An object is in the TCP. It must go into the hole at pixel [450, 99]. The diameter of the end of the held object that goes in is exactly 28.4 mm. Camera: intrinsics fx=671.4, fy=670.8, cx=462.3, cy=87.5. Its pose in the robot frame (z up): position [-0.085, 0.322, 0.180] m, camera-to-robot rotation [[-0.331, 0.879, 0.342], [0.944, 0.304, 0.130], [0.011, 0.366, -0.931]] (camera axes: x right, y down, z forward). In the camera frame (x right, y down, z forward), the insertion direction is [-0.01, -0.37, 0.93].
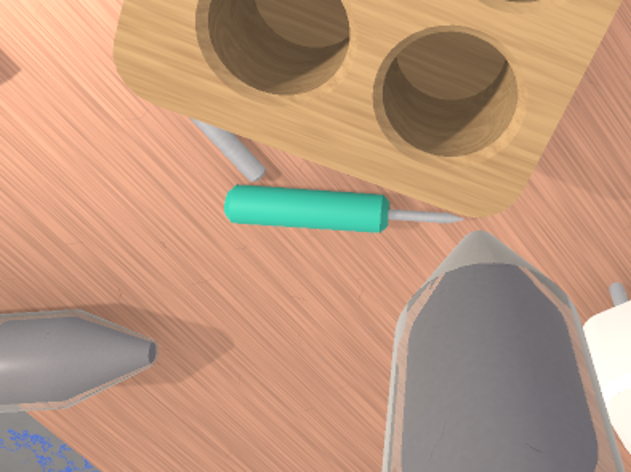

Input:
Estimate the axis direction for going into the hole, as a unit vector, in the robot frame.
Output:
[0.00, 0.00, -1.00]

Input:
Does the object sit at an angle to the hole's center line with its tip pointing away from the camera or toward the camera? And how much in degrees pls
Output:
away, 1.4°

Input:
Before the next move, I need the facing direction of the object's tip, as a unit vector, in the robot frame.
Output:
[0.03, -0.01, -1.00]

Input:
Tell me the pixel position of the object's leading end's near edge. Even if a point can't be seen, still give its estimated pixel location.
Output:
[478, 230]

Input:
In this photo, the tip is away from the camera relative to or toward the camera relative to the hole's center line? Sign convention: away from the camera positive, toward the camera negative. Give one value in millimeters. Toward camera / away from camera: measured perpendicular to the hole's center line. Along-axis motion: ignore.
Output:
+16.0

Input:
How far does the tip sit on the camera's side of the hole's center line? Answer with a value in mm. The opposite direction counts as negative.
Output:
-16.0

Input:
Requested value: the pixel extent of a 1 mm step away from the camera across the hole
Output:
4.1

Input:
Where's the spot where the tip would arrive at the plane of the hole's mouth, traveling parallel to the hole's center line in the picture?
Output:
[474, 163]

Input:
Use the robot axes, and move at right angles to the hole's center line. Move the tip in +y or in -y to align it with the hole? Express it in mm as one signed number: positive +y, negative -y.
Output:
-10.5

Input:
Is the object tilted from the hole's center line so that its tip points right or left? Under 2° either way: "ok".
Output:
ok

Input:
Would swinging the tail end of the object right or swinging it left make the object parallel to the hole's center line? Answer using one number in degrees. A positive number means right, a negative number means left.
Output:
-1.3

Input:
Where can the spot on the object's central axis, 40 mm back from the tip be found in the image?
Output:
[496, 420]

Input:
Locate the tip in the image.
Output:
[479, 246]

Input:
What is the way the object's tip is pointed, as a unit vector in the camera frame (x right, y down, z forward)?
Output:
[-0.03, -0.34, 0.94]

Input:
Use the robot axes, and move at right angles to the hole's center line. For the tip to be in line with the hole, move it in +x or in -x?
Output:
-x

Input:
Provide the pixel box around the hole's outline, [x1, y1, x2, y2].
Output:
[381, 34, 518, 160]

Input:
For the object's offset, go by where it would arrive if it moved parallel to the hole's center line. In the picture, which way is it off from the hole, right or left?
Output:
right
